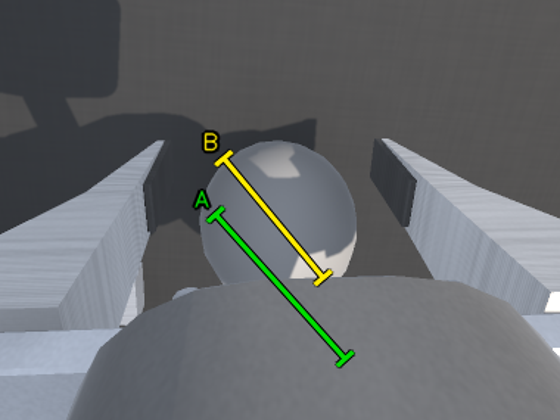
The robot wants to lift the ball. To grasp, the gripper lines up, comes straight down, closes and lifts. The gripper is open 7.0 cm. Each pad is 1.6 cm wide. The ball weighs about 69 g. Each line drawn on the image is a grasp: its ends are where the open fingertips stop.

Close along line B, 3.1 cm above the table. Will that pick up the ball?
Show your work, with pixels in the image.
Open fingertips: (223, 158) and (323, 277)
Way in: clear.
The fingers overlap it by 2.9 cm from their tips.
Width at the pads: 6.0 cm
Once gripped, the pads press on it about 10° from head-on.
Weight: about 69 g
Center of mass: (277, 218), 0.1 cm horizontally from the middle of where it's gripped
The pads can hold that.
Answer: Yes
